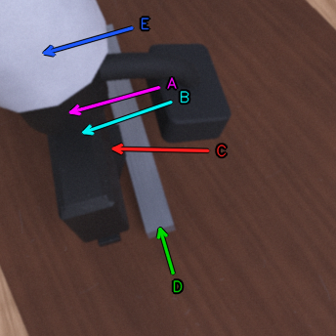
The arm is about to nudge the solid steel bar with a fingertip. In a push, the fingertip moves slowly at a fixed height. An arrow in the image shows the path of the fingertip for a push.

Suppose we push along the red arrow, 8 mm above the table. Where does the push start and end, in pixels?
From (207, 150) to (113, 148)

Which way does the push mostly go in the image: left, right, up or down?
left

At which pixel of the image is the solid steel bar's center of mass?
(128, 119)

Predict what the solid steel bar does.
It slides, and turns clockwise by about 20° (seen from above).
